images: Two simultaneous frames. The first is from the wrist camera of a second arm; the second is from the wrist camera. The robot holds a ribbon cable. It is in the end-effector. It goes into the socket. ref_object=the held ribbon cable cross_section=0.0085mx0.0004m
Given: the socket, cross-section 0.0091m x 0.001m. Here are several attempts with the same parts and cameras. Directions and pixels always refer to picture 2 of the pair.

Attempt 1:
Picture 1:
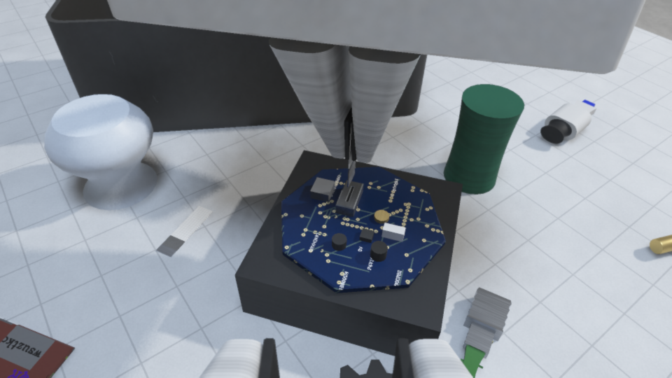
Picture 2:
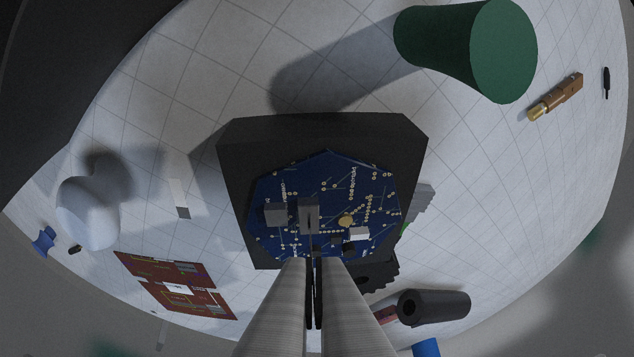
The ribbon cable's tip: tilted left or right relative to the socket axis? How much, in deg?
0°
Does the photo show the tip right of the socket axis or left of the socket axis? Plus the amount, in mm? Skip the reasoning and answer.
0 mm
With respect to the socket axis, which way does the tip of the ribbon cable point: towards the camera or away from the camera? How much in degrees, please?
0°
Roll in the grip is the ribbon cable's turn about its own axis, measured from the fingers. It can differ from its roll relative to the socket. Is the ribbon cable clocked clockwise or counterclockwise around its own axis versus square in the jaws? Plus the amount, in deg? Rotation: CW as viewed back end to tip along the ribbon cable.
clockwise, 2°
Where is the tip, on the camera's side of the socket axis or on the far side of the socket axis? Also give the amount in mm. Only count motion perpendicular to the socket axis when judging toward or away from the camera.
0 mm

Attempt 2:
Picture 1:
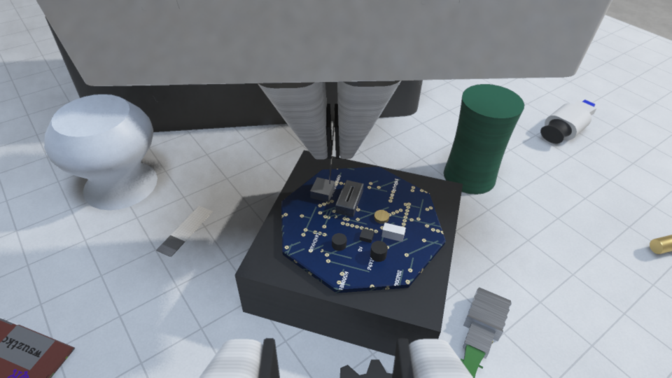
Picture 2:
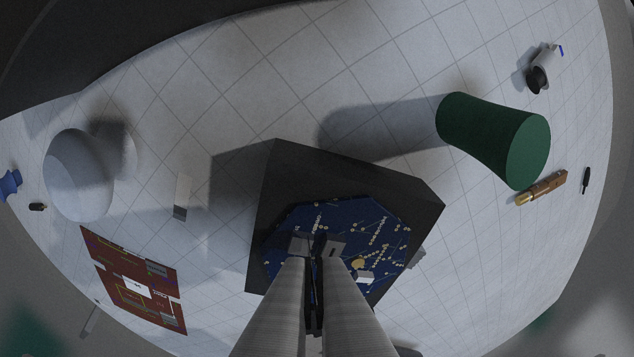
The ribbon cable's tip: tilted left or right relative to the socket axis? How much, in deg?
left, 3°
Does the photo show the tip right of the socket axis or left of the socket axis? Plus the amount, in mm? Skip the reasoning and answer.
left, 8 mm
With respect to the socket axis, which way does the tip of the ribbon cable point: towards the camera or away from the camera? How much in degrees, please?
away, 7°
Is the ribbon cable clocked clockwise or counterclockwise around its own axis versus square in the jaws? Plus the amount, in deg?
counterclockwise, 1°
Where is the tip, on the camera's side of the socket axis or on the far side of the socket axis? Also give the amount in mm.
camera's side, 9 mm

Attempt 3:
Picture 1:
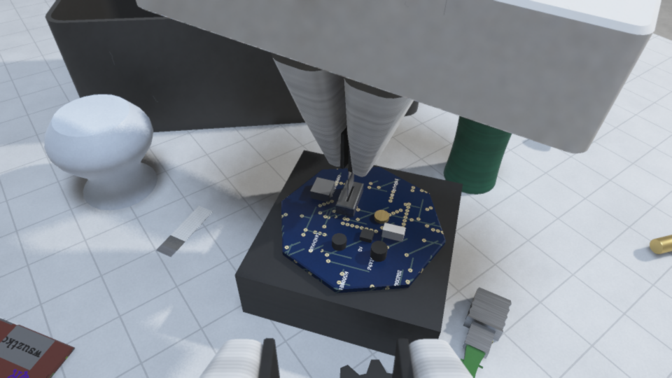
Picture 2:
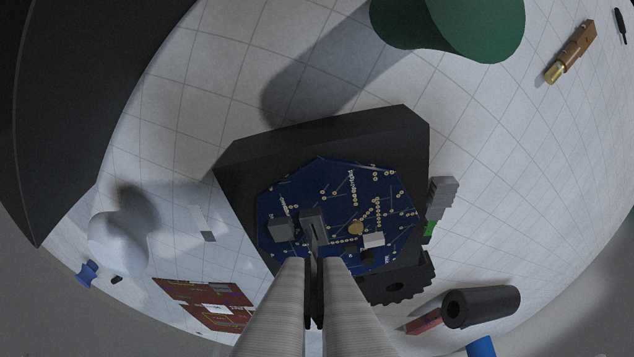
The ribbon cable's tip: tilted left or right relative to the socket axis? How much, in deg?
0°
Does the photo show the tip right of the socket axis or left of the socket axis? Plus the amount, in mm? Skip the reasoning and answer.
0 mm
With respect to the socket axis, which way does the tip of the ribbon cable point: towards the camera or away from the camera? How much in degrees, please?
0°
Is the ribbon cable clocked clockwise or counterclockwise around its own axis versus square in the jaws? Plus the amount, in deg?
counterclockwise, 13°
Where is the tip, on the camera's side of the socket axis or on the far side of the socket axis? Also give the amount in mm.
0 mm
